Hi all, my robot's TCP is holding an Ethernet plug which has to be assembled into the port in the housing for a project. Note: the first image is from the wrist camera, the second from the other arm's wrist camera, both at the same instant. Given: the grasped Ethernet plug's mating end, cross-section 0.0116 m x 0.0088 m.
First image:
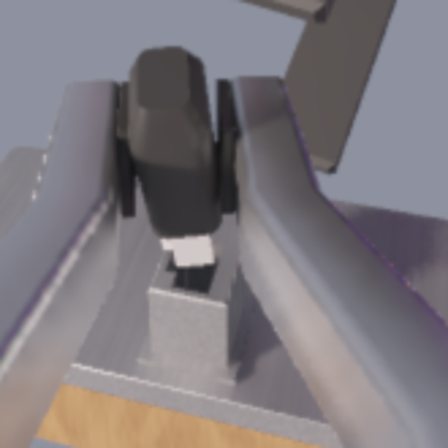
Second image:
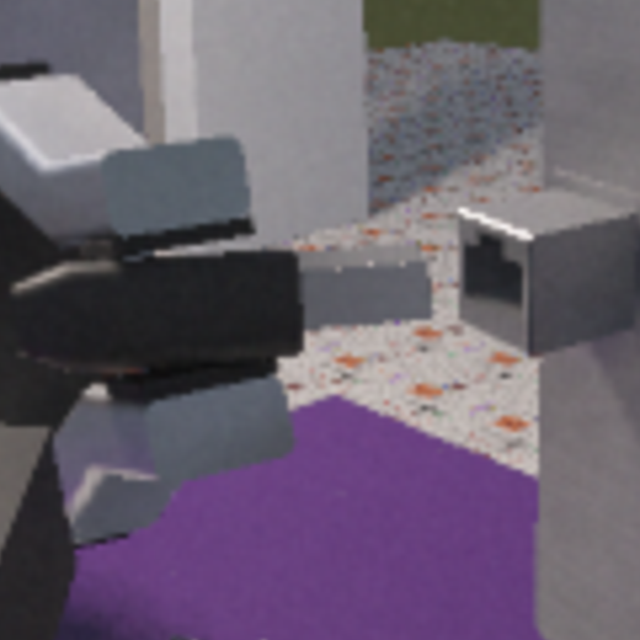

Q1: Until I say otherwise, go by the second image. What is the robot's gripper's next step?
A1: Swing the Ethernet plug's tail end 7.0° toward the bottom of the picture and 16.9° nearer to the camera, pivoting on its tip. Roll it 17.3° clockwise, as seen from its tail end. Move the Ethernet plug 0.9 mm toward the bottom of the picture and 1.3 mm nearer to the camera. Then slide it straight in.
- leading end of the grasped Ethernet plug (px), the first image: [193, 235]
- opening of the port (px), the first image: [198, 266]
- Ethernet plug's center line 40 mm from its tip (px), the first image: [167, 102]
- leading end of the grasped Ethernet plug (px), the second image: [420, 289]
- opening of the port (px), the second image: [491, 281]
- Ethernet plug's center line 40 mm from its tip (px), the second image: [73, 315]
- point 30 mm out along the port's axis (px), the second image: [262, 330]
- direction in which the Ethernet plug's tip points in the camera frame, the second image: [0.97, -0.05, 0.22]
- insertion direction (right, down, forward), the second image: [0.86, -0.10, 0.51]
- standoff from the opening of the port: 9.0 mm
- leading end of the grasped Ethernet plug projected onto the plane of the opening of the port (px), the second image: [484, 275]
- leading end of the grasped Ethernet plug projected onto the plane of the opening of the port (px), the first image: [194, 271]
